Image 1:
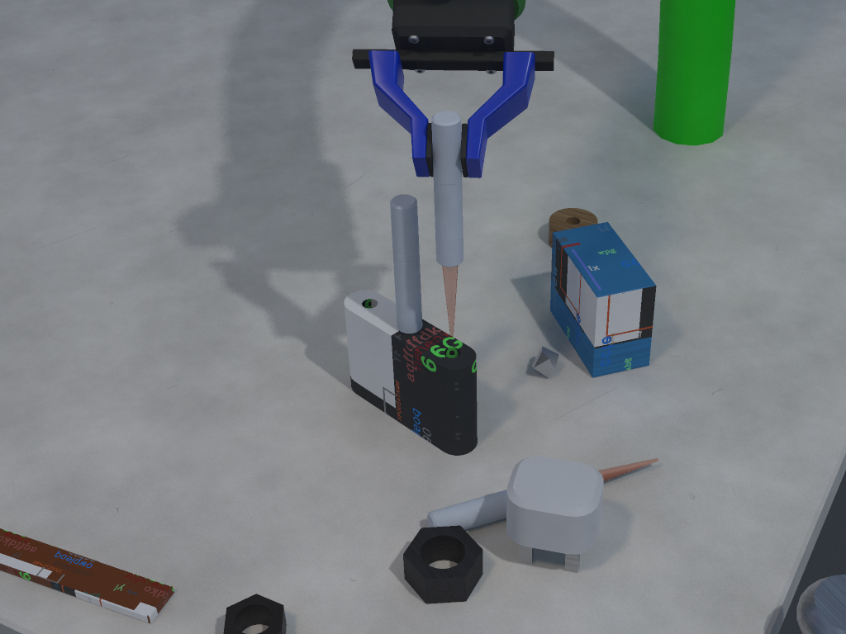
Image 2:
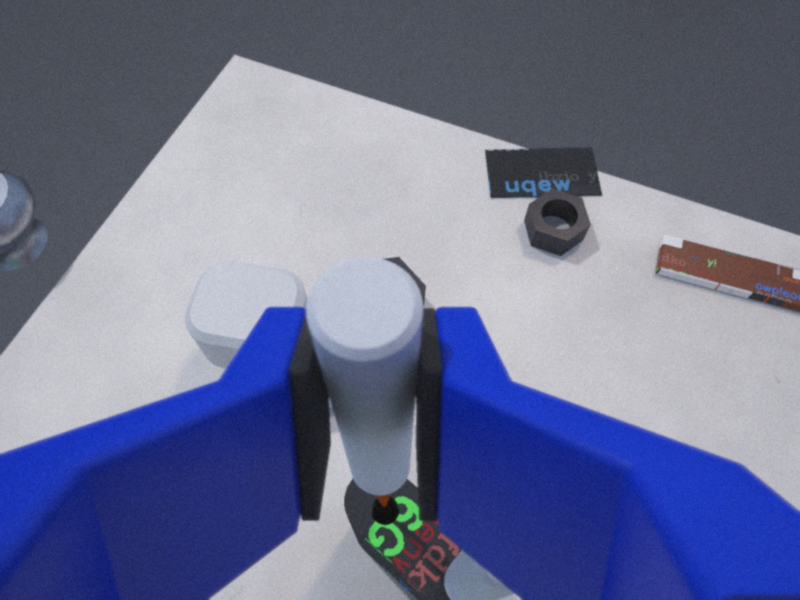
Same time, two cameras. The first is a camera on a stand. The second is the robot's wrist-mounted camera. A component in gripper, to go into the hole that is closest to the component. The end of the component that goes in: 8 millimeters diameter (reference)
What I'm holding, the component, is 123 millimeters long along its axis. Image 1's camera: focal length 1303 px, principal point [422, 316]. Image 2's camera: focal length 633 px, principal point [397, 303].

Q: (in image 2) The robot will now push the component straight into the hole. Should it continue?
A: Yes. It's lined up and straight, so guide it straight in.
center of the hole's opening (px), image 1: [452, 352]
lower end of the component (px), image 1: [451, 336]
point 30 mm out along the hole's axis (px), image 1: [450, 304]
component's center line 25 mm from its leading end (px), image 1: [450, 295]
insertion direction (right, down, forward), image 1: [0.03, 0.80, 0.60]
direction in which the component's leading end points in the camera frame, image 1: [0.03, 0.80, 0.60]
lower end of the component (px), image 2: [384, 503]
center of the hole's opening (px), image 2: [385, 510]
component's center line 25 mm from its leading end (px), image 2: [382, 485]
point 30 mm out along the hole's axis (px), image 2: [383, 490]
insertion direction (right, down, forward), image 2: [0.00, 0.46, 0.89]
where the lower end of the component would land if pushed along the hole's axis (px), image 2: [384, 509]
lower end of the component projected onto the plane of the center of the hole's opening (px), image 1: [452, 352]
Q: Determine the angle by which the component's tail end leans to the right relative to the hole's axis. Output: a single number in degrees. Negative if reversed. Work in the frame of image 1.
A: 0.0
